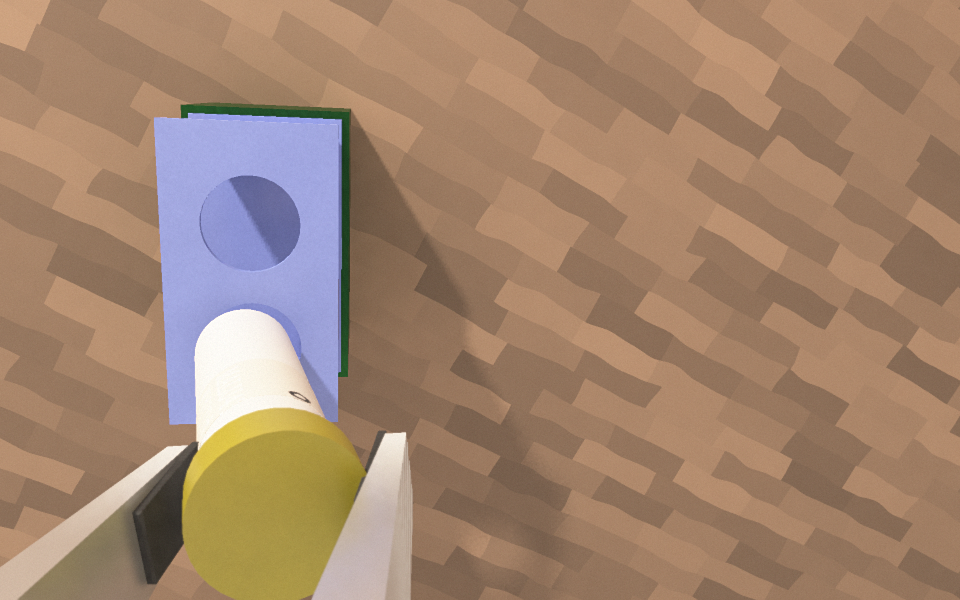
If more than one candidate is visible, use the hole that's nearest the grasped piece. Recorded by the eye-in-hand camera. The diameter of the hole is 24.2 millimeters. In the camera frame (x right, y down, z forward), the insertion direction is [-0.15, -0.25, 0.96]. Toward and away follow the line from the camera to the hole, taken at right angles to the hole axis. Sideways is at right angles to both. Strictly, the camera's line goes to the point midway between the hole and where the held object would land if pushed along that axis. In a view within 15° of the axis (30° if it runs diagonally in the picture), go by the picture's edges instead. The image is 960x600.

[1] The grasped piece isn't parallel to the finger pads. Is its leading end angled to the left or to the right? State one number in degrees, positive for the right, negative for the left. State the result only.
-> -21

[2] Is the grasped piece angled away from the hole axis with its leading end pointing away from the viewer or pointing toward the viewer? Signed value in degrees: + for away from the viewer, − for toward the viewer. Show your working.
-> Leading end at (243, 353)
50 mm back along its center line: (260, 423)
If it were straight, that would be at (209, 433)
The difference has a component of 24.1 px toward the viewer
At about 4.86 px/mm, that's 24.1 / 4.86 = 5.0 mm
Its rear end leans asin(5.0 / 50) = 6° that way, so its leading end points away from the viewer
Final answer: 6

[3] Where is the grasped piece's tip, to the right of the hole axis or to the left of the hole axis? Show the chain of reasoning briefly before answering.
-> Leading end at (243, 353), hole at (253, 348)
Gap along the axis ≈ 4.4 mm
Pushed straight in, it lands at (246, 348)
Its miss has a component of 6.7 px to the left
Scale that way ≈ 4.01 px/mm
Offset = 6.7 / 4.01 = 1.7 mm
Final answer: Left

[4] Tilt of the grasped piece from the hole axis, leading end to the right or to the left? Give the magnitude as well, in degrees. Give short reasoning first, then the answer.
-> Leading end at (243, 353)
50 mm back along its center line: (260, 423)
If it were straight, that would be at (209, 433)
The difference has a component of 43.2 px to the right
At about 5.29 px/mm, that's 43.2 / 5.29 = 8.2 mm
Its rear end leans asin(8.2 / 50) = 9° that way, so its leading end points to the left
Final answer: Left, 9°

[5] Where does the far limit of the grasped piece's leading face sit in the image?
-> (228, 391)

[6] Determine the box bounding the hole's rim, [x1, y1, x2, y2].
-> [204, 303, 301, 392]

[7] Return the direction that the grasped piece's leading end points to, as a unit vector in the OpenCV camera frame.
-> [-0.33, -0.22, 0.92]

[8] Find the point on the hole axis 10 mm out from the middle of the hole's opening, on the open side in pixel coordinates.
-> (248, 361)

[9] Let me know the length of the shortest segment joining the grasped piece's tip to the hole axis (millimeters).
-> 1.8 mm
